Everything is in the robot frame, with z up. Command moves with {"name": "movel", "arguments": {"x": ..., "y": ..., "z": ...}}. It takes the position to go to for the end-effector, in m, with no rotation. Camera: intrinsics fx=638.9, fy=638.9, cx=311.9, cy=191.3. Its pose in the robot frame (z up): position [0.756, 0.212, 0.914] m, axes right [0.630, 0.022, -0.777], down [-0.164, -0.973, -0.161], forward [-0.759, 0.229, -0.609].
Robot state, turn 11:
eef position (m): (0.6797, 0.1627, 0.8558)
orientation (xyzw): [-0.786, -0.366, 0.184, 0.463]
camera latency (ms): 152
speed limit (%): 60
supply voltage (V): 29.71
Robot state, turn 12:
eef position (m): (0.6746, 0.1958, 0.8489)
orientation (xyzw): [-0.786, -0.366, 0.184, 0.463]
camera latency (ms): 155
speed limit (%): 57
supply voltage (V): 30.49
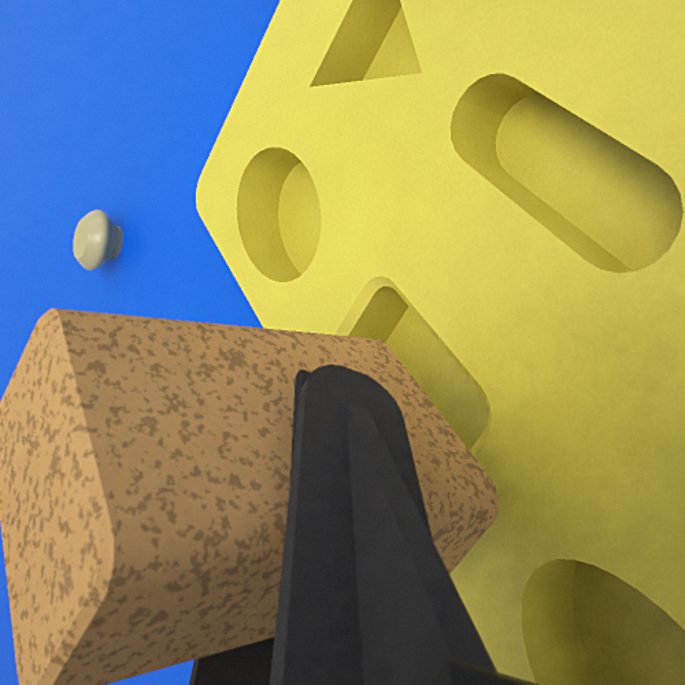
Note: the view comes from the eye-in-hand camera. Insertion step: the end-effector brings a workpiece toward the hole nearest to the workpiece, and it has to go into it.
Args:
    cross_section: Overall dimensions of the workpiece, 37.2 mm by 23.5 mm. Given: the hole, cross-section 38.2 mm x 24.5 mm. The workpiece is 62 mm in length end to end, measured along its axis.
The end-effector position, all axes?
(0.6746, 0.1958, 0.8489)

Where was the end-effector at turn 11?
(0.6797, 0.1627, 0.8558)

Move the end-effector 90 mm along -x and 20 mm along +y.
{"name": "movel", "arguments": {"x": 0.5846, "y": 0.2158, "z": 0.8489}}
